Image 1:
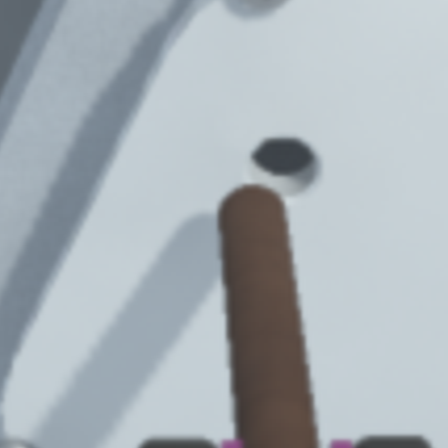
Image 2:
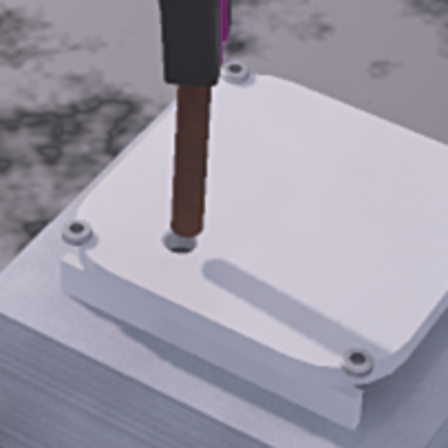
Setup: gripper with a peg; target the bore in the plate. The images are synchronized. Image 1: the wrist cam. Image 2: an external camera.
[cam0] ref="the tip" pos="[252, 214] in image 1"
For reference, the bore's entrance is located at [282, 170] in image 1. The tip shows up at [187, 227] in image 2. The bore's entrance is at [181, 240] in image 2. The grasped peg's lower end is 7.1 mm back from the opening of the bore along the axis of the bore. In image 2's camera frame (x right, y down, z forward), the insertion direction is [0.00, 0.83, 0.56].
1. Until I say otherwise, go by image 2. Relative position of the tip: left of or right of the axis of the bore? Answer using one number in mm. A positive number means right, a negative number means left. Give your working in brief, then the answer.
Tip at [187, 227], bore at [181, 240]
Gap along the axis ≈ 7.1 mm
Pushed straight in, it lands at [186, 251]
Its miss has a component of 5.3 px right
Scale that way ≈ 4.51 px/mm
Offset = 5.3 / 4.51 = 1.2 mm
Final answer: 1.2
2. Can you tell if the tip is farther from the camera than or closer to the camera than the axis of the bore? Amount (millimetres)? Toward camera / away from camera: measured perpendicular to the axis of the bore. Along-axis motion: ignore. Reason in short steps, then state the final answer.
Image 2: tip at [187, 227], bore at [181, 240]
Image 1: tip at [252, 214], bore at [282, 170]
Let g be the gap along the axis, d the offset away from image 2's camera, and s the offset to the right in image 2
s ≈ 1.2 mm
In image 2 it looks 2.9 mm out along the axis: 0.74 g + 0.68 d = 2.9
In image 1 it looks -3.3 mm across the axis (right is positive): 1.0 d + 0.09 s = -3.3
Solving: g = 7.1 mm, d = -3.4 mm
Final answer: 3.4 mm closer
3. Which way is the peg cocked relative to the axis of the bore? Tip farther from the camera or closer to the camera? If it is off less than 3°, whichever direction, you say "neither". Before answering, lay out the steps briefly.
Tip at [187, 227]
30 mm back along its center line: [193, 115]
If it were straight, that would be at [190, 121]
The difference has a component of 6.2 px farther from the camera
At about 3.03 px/mm, that's 6.2 / 3.03 = 2.0 mm
Its back end leans asin(2.0 / 30) = 4° that way, so its tip points closer to the camera
Final answer: Closer
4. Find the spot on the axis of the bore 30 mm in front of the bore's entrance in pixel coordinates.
[184, 136]
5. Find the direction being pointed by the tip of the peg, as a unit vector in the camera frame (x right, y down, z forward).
[-0.02, 0.86, 0.50]
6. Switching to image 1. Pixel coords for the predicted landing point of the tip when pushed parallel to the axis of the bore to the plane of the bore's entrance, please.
[252, 182]
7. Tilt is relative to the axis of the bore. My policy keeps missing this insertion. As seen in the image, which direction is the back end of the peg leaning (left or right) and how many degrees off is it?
Right, 4 degrees
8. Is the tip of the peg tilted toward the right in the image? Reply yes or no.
no
